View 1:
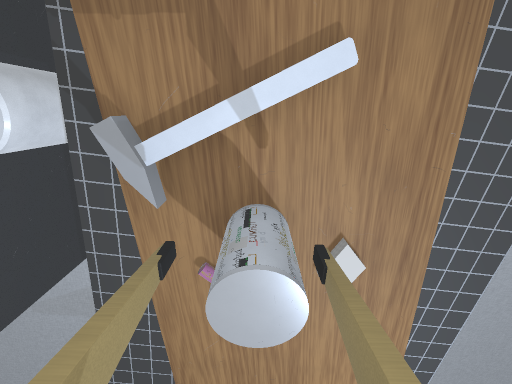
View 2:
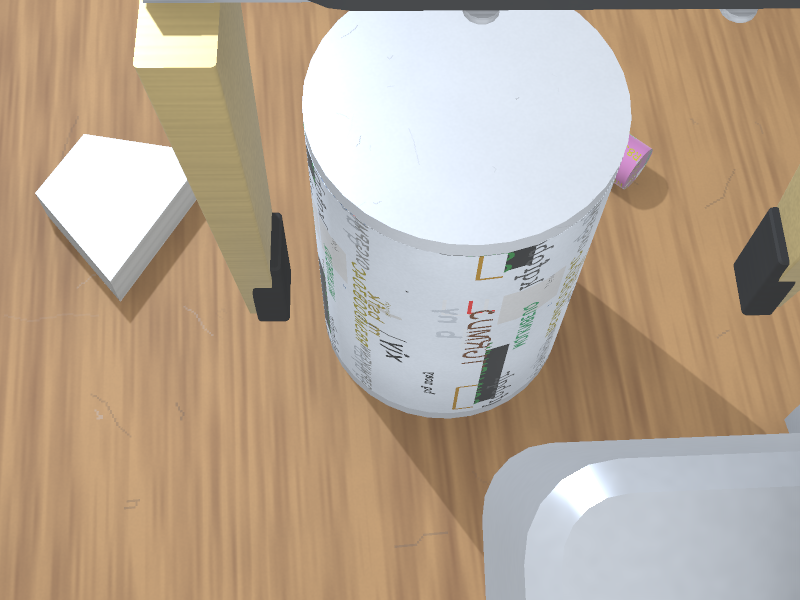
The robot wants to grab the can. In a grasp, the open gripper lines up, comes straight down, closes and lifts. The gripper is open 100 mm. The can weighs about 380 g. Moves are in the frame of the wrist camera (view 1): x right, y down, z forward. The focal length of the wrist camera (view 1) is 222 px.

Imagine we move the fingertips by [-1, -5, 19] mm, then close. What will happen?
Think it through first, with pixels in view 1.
Open fingertips: [182, 236] and [305, 239]
Their height above the table: 73 mm
Way in: clear.
The fingers overlap it by 37 mm from their tips.
They meet a corner or a slope.
That's too steep for friction to hold.
Answer: It slips out as the fingers close.

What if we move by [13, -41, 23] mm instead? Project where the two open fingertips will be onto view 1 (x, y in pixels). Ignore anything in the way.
[200, 192] and [321, 195]

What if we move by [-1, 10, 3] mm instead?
[175, 261] and [310, 264]
